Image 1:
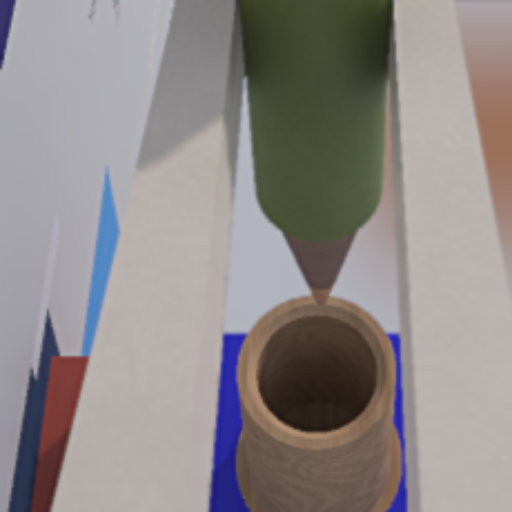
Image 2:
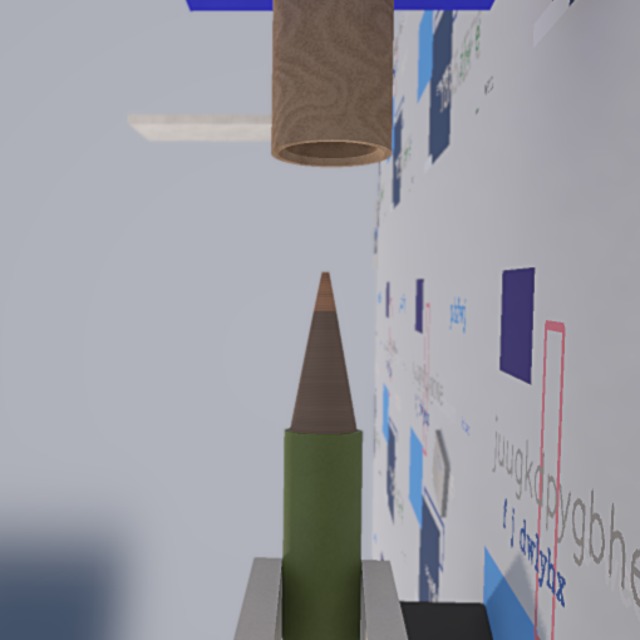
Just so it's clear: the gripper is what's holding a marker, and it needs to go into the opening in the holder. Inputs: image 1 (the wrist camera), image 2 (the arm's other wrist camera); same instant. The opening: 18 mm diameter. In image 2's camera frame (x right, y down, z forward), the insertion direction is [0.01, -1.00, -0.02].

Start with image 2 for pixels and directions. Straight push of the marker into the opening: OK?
Yes. It's lined up and straight, so push it straight in.
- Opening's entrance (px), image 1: (316, 369)
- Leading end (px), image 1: (321, 299)
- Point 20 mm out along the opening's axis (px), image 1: (315, 308)
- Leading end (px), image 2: (325, 271)
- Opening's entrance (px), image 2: (331, 154)
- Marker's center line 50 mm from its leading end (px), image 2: (322, 526)
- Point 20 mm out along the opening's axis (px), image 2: (330, 257)
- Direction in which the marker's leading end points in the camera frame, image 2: [0.01, -1.00, -0.02]
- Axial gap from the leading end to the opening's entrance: 23 mm
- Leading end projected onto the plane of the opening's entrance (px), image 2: (327, 154)
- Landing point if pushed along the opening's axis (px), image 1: (322, 370)
